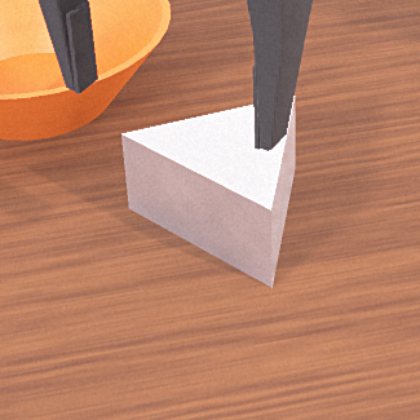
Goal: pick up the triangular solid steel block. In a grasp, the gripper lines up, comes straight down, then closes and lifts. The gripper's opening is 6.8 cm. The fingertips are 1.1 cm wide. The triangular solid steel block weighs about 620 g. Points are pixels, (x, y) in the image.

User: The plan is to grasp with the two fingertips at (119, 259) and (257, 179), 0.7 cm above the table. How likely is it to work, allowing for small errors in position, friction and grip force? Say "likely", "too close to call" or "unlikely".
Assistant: unlikely
